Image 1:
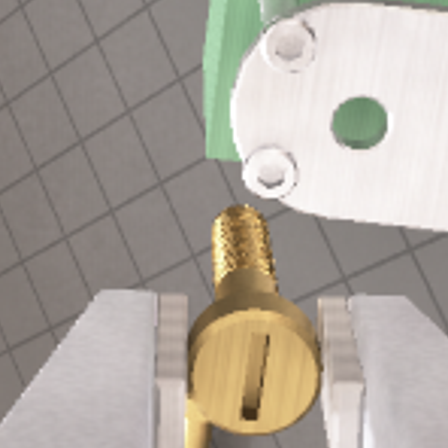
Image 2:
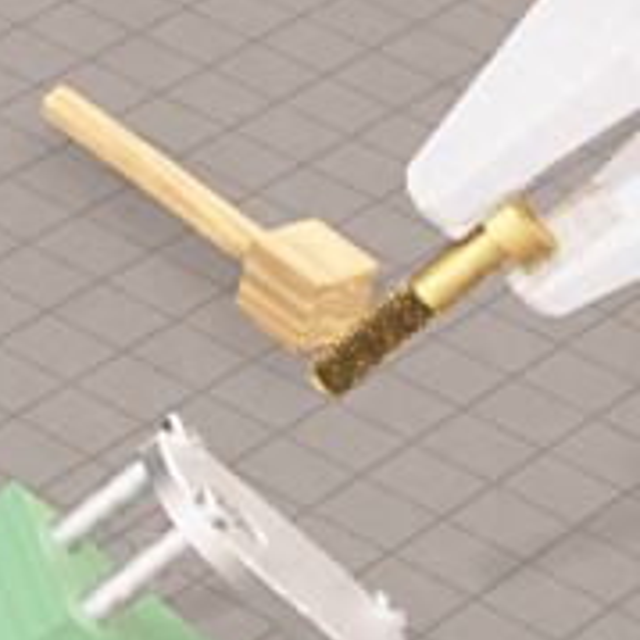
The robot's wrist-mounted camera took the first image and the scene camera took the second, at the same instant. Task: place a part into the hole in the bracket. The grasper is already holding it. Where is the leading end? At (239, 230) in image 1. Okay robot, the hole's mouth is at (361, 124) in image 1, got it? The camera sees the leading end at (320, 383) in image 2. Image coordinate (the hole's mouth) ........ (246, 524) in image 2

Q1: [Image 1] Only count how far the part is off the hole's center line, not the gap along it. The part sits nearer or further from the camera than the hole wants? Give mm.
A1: Further, 1 mm.
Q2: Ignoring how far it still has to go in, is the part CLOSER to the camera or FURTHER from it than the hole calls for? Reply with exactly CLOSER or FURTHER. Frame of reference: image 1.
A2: FURTHER
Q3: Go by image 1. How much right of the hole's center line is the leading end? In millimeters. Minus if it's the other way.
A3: -15
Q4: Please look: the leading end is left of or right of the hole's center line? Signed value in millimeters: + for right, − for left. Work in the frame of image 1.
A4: -15
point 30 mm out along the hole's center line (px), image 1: (396, 229)
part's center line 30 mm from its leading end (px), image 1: (253, 367)
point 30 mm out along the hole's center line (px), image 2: (437, 371)
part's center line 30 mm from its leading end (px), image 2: (516, 219)
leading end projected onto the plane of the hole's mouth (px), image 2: (186, 491)
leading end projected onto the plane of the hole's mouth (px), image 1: (234, 158)
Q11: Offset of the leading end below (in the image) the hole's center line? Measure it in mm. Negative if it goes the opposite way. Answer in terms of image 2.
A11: -8
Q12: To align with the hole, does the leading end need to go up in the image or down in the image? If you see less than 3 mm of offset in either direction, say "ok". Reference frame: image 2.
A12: down
